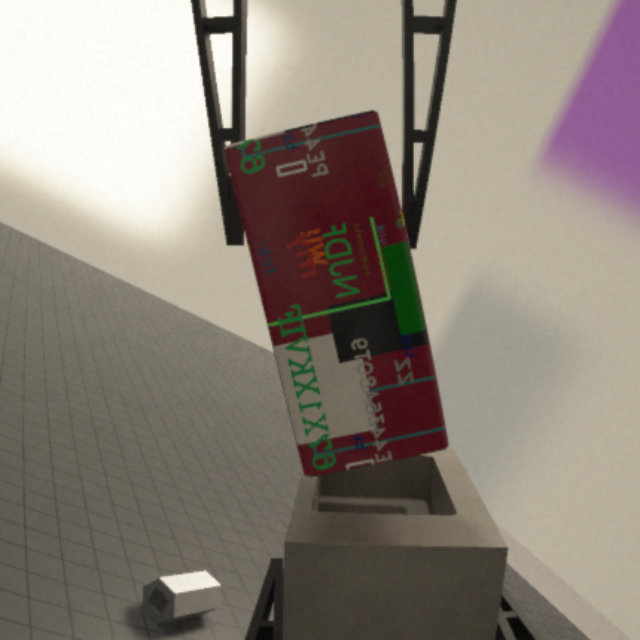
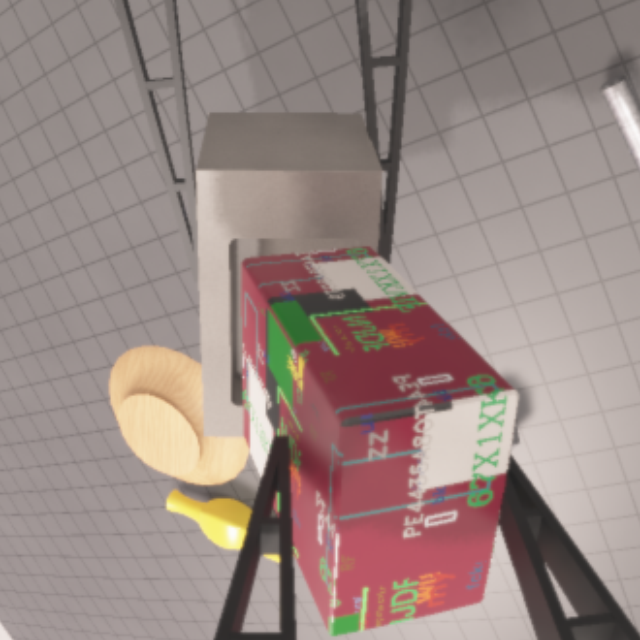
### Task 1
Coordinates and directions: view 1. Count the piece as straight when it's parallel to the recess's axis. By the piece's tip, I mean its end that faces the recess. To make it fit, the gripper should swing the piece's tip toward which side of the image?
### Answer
Left
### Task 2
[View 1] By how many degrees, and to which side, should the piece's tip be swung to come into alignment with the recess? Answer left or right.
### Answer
14 degrees, left
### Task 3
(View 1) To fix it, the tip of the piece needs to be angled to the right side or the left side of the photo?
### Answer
It needs to be angled to the left side.
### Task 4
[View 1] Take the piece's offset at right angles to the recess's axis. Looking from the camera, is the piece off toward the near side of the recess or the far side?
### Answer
Near side
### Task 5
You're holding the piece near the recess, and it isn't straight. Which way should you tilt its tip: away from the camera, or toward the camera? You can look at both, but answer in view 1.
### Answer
toward
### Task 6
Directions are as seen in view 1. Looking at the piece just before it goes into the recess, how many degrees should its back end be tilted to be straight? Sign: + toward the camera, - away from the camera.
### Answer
-5°
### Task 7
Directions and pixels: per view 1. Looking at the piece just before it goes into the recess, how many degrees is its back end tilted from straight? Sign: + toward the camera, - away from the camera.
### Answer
+5°
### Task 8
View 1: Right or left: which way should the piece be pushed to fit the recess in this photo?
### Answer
It should be pushed to the right.
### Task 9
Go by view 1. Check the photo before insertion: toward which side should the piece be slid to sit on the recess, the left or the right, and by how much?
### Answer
The right, 2.4 mm
